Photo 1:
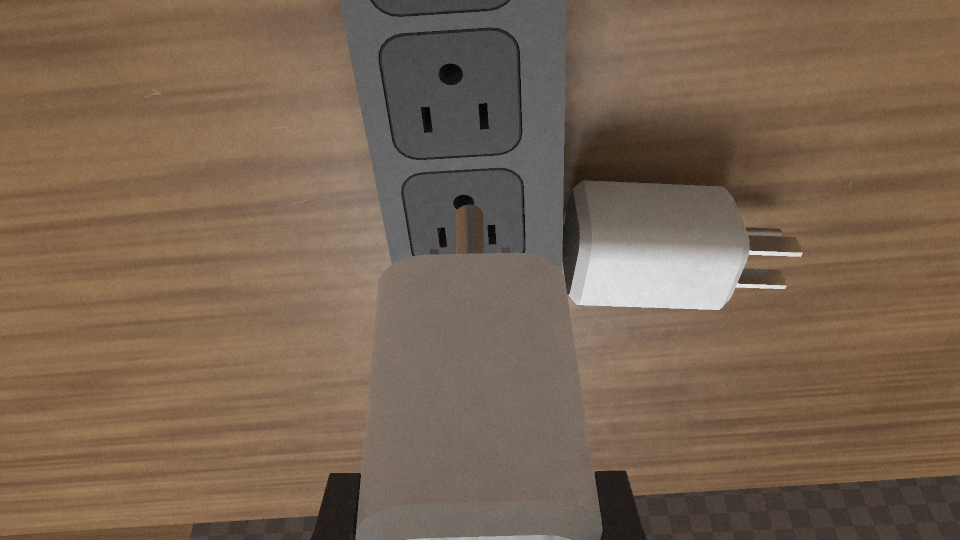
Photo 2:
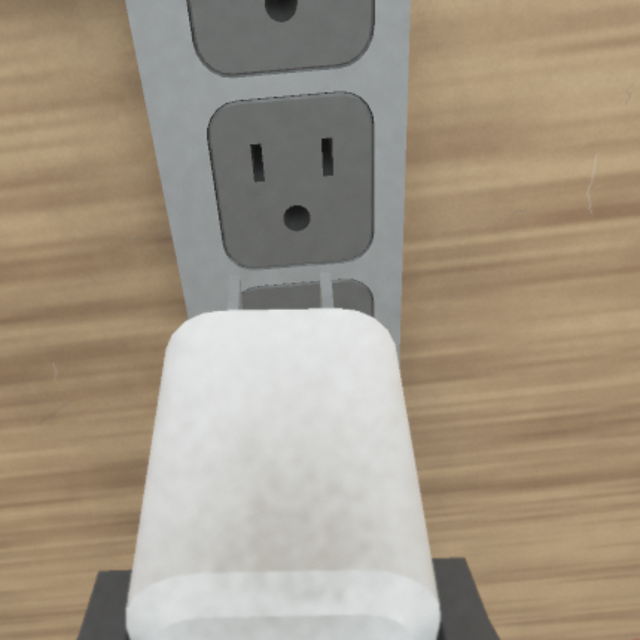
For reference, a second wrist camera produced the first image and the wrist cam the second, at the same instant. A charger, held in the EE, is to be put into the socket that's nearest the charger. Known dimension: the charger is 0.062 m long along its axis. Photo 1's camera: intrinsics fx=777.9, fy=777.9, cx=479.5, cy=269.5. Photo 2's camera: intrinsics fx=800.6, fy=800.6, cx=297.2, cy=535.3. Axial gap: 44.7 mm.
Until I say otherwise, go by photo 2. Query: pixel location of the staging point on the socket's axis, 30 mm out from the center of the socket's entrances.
[300, 273]
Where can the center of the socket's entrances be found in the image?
[294, 188]
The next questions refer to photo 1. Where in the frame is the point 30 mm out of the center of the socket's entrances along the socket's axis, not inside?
[451, 184]
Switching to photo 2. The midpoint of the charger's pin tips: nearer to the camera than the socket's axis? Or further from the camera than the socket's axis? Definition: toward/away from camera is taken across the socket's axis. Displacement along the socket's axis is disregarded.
nearer
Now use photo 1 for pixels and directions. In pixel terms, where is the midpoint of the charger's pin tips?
[469, 238]
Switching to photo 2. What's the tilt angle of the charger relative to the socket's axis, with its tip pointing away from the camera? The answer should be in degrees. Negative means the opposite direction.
0
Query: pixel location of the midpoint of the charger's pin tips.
[281, 322]
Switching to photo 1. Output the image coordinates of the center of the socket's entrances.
[453, 98]
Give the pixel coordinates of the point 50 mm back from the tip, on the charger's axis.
[477, 493]
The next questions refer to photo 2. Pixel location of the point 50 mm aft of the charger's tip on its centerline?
[284, 590]
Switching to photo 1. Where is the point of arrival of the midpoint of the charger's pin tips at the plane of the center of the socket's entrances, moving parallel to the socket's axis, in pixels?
[468, 100]
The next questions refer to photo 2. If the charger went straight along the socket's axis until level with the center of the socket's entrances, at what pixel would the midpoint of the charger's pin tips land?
[276, 185]
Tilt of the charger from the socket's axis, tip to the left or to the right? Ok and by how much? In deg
right, 1°
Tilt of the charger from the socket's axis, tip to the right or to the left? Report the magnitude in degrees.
right, 1°
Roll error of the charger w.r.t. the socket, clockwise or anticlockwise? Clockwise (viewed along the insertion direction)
clockwise
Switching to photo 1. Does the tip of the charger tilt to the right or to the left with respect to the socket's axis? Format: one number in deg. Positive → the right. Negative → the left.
-1
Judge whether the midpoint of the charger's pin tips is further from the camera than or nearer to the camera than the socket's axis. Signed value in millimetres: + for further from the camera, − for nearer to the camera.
0.6
